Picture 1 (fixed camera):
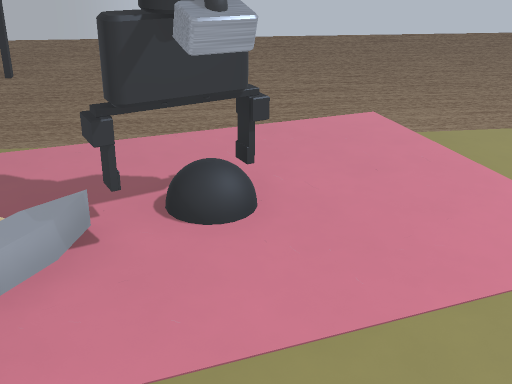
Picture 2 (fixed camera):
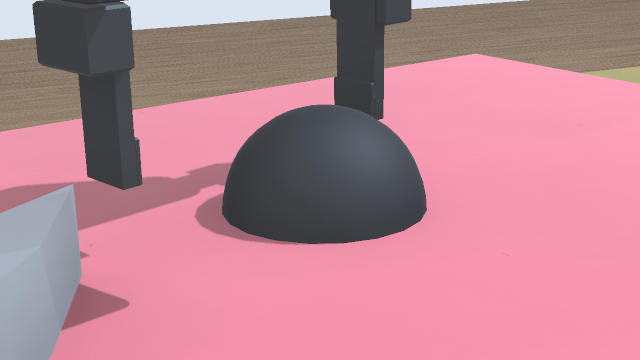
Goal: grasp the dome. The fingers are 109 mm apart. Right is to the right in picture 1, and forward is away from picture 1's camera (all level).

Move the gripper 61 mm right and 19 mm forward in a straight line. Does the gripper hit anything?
Yes
